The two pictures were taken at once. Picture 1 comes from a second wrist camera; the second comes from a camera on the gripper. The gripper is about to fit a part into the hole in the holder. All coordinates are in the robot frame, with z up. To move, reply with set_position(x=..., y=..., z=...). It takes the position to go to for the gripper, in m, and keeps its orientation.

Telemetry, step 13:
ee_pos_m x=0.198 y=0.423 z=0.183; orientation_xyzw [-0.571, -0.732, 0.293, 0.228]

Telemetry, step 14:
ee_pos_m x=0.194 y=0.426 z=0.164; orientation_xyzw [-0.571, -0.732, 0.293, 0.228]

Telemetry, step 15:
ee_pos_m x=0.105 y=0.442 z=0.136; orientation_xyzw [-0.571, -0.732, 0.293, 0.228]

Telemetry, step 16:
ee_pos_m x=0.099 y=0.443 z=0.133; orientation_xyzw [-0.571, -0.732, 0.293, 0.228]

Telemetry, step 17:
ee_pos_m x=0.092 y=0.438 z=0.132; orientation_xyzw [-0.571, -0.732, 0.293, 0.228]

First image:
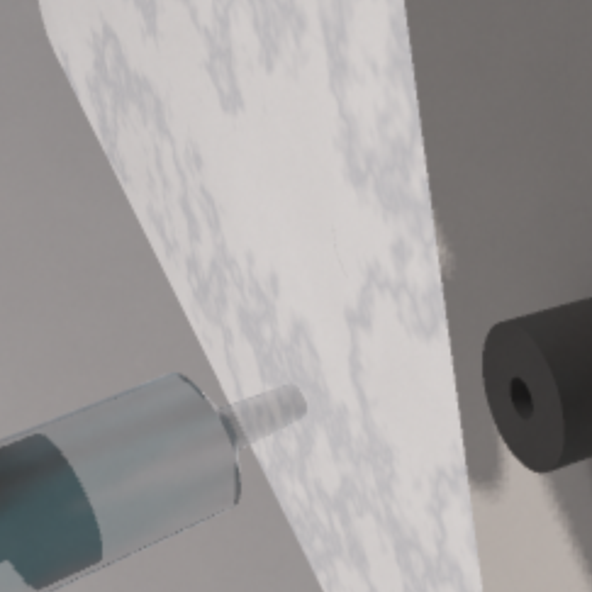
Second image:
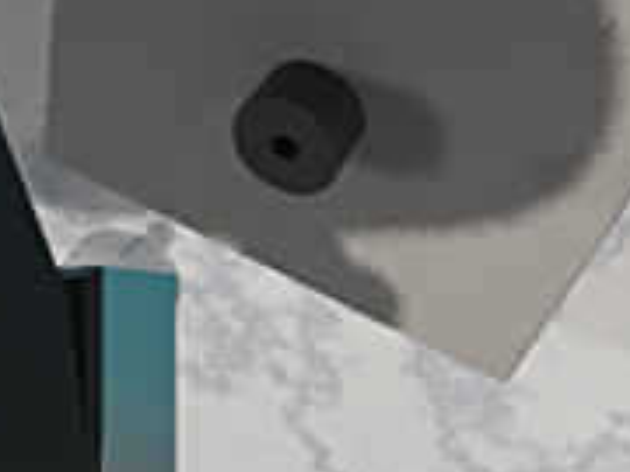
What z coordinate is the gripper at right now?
0.132 m
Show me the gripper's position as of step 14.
x=0.194 y=0.426 z=0.164
